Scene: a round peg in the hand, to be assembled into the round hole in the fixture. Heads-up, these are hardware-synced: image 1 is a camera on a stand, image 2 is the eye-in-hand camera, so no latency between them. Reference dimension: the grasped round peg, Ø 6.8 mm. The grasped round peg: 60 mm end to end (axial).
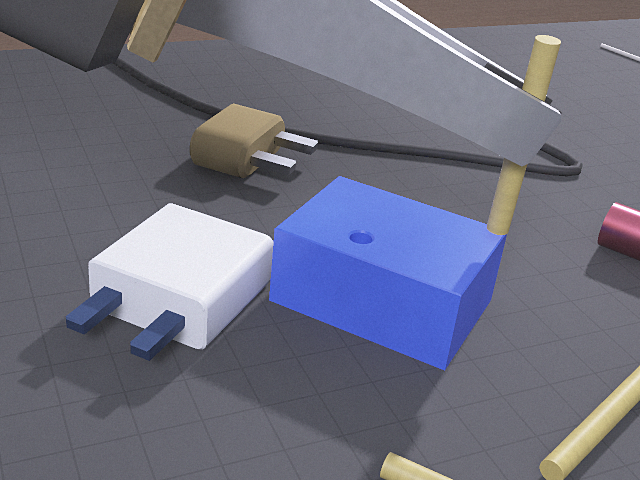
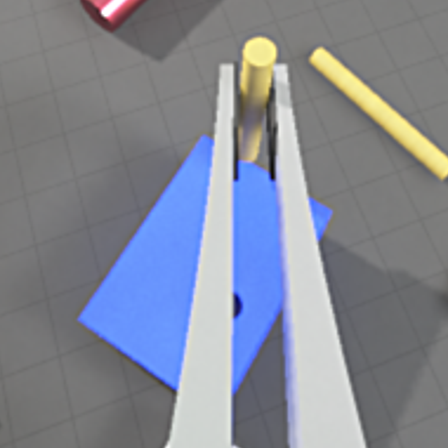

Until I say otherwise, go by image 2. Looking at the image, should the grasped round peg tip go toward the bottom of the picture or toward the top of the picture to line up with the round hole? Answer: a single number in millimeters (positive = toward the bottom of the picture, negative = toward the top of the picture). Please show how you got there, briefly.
Tip at (245, 151), round hole at (229, 305)
Gap along the axis ≈ 7.7 mm
Pushed straight in, it lands at (245, 160)
Its miss has a component of 144.4 px toward the top of the picture
Scale that way ≈ 3.57 px/mm
Offset = 144.4 / 3.57 = 40.4 mm
=> 40.4
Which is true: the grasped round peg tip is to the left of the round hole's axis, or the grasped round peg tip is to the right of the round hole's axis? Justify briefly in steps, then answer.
Tip at (245, 151), round hole at (229, 305)
Gap along the axis ≈ 7.7 mm
Pushed straight in, it lands at (245, 160)
Its miss has a component of 15.8 px right
Scale that way ≈ 3.53 px/mm
Offset = 15.8 / 3.53 = 4.5 mm
=> Right
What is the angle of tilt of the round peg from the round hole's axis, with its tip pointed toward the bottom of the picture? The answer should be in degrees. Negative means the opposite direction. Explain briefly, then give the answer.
Tip at (245, 151)
50 mm back along its center line: (257, 73)
If it were straight, that would be at (248, 76)
The difference has a component of 2.8 px toward the top of the picture
At about 3.96 px/mm, that's 2.8 / 3.96 = 0.7 mm
Its rear end leans asin(0.7 / 50) = 1° that way, so its tip points toward the bottom of the picture
=> 1
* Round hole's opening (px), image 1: (361, 236)
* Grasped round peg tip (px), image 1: (497, 229)
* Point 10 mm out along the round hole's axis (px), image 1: (365, 208)
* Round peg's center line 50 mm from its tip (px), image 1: (538, 75)
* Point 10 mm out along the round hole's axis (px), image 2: (229, 299)
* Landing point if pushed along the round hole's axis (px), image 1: (492, 250)
